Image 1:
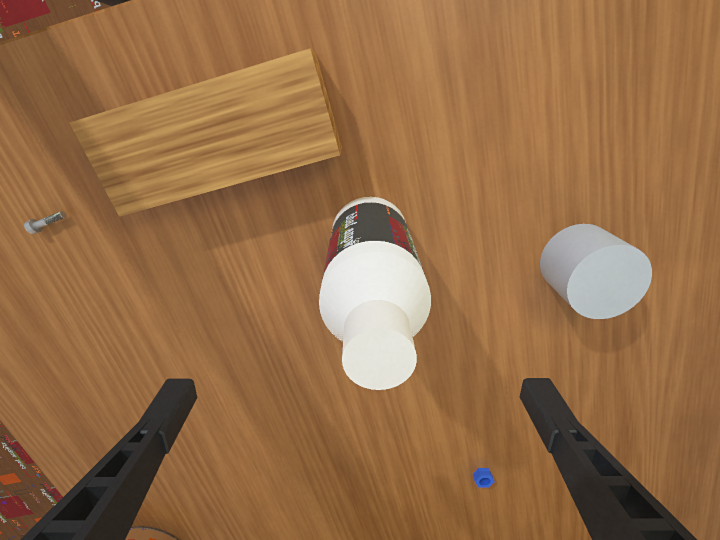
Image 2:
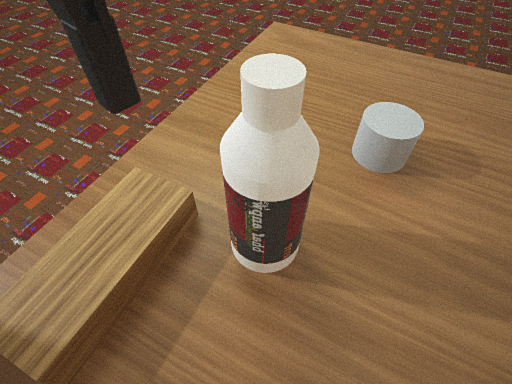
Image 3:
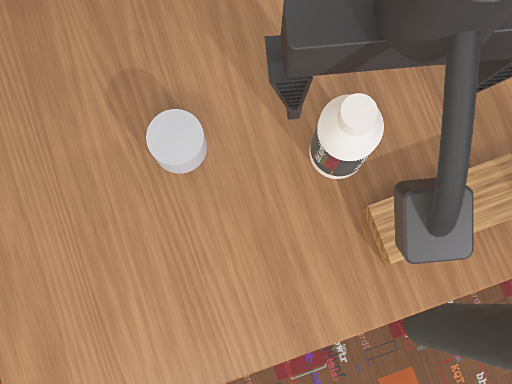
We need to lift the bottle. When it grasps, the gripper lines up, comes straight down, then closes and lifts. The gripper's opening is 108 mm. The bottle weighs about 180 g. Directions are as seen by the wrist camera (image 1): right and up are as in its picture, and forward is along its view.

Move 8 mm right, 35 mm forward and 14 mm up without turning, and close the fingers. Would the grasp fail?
No

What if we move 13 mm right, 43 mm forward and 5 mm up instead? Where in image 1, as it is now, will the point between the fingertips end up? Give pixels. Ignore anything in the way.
(388, 348)

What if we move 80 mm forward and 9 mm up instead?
(359, 328)

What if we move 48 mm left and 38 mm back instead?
(158, 434)

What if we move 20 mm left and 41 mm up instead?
(299, 266)
